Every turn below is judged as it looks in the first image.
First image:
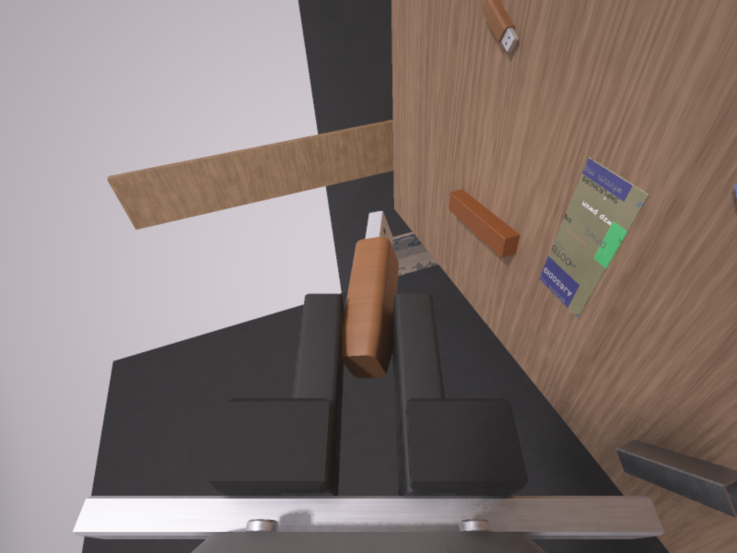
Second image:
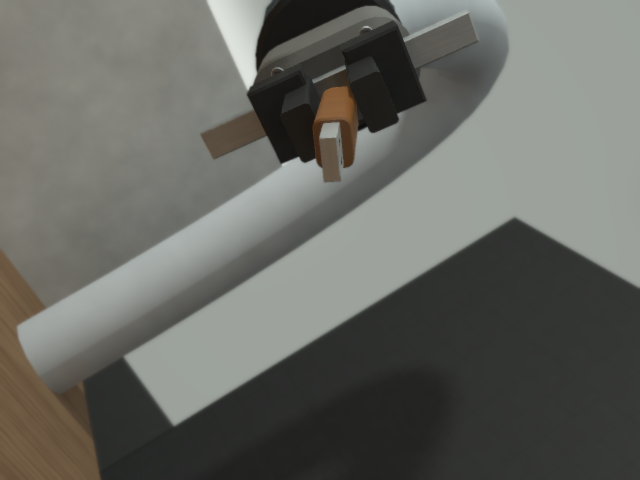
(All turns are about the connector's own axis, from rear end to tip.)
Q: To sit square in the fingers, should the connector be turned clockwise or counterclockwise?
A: clockwise
